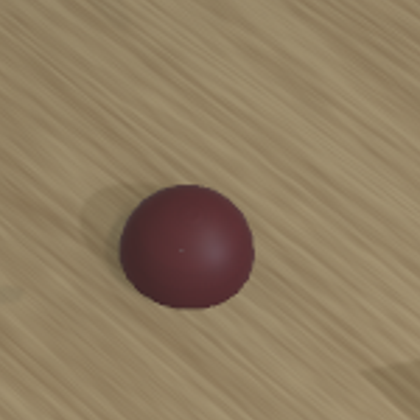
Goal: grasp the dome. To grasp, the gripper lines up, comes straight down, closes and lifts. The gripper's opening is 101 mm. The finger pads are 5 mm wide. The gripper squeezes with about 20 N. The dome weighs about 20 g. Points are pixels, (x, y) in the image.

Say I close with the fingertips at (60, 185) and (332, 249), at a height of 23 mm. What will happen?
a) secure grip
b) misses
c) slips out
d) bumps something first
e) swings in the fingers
c
